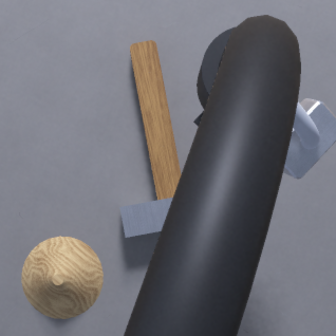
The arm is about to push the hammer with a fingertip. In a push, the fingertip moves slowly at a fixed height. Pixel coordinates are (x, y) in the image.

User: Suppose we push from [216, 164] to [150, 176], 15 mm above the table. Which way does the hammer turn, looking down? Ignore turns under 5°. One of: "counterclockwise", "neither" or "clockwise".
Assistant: counterclockwise
